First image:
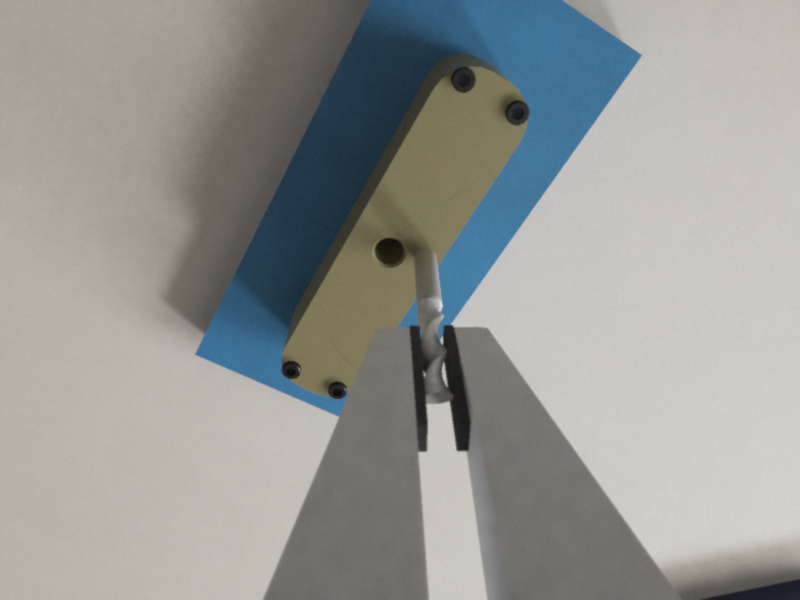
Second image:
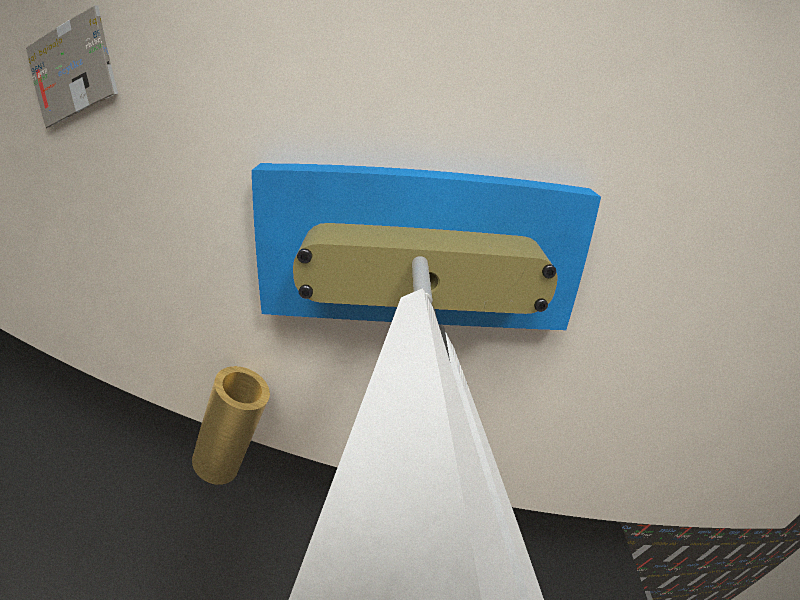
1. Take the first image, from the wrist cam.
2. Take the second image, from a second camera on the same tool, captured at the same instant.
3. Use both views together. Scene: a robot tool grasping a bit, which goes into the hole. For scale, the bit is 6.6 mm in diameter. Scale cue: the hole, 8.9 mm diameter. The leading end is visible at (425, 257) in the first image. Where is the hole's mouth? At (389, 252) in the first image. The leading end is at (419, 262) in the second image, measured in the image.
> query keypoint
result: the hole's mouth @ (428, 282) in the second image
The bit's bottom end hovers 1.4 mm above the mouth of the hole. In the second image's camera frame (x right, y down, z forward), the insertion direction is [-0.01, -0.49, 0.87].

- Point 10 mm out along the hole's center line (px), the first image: (389, 266)
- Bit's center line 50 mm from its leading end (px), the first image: (433, 346)
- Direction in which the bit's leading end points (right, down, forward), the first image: [0.00, -0.47, 0.88]
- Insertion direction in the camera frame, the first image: [-0.01, -0.48, 0.88]
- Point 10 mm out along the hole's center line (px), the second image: (429, 293)
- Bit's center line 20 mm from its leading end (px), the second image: (421, 286)
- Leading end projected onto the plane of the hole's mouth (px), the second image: (419, 261)
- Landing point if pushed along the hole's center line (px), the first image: (424, 255)
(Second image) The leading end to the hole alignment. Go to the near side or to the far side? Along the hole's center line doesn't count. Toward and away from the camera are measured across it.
Far side
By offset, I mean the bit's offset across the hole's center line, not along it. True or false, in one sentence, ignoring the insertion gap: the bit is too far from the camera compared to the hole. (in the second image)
False, it is not too far from the camera.
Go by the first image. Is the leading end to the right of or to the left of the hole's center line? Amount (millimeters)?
Right, 10.7 mm
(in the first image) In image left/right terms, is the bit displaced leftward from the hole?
No
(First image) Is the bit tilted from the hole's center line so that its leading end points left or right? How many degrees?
Right, 1°
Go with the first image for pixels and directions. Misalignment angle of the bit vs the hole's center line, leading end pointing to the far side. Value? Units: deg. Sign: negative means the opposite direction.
1
